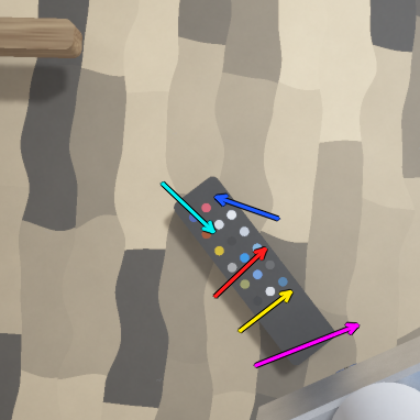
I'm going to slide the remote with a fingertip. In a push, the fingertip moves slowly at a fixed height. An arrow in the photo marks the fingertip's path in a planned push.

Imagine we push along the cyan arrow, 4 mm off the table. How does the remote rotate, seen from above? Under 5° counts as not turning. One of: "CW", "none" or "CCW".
none
